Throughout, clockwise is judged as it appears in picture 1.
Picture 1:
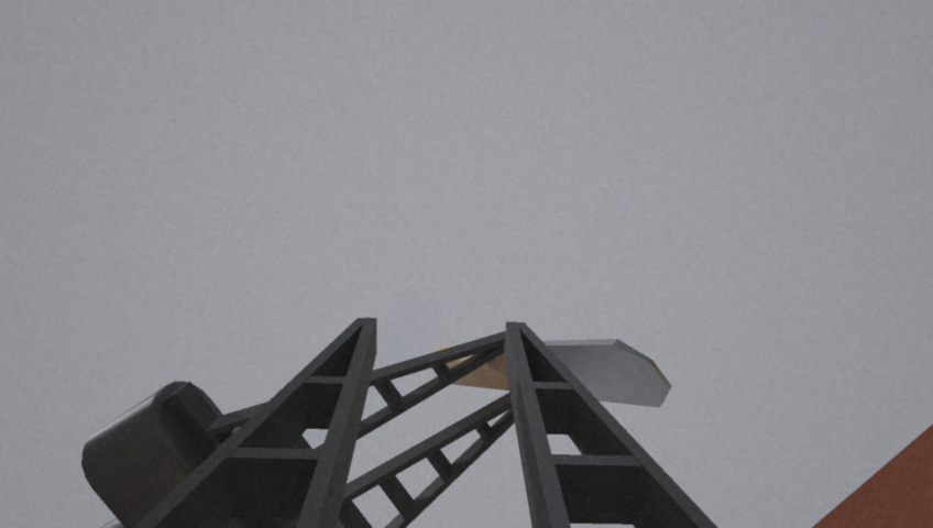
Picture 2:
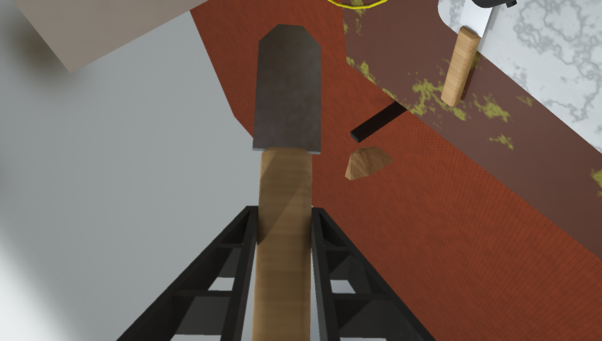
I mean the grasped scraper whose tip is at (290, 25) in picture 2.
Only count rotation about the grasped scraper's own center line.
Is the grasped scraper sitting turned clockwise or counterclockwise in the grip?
counterclockwise
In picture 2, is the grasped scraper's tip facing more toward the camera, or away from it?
away
